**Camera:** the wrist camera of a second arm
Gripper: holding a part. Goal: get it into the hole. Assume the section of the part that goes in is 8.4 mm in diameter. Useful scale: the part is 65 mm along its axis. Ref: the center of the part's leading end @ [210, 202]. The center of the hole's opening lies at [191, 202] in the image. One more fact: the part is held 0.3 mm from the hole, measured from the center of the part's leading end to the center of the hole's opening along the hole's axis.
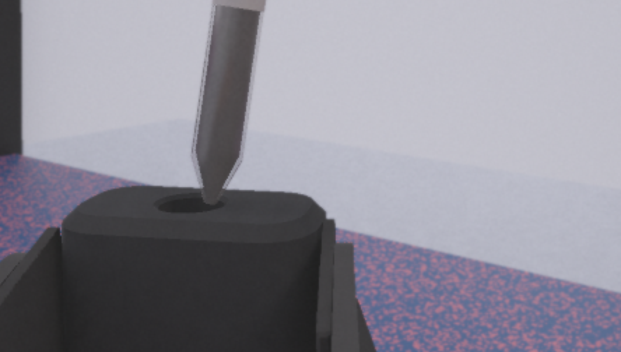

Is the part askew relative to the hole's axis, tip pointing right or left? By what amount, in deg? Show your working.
Tip at [210, 202]
30 mm back along its center line: [236, 21]
If it were straight, that would be at [209, 19]
The difference has a component of 27.1 px right
At about 6.35 px/mm, that's 27.1 / 6.35 = 4.3 mm
Its tail end leans asin(4.3 / 30) = 8° that way, so its tip points left
Answer: Left, 8°

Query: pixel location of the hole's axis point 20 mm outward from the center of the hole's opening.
[190, 82]

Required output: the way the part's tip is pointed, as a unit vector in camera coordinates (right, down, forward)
[-0.15, 0.99, 0.05]

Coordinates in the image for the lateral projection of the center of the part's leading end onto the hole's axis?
[191, 200]

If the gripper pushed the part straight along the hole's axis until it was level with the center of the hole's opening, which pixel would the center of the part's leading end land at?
[210, 204]
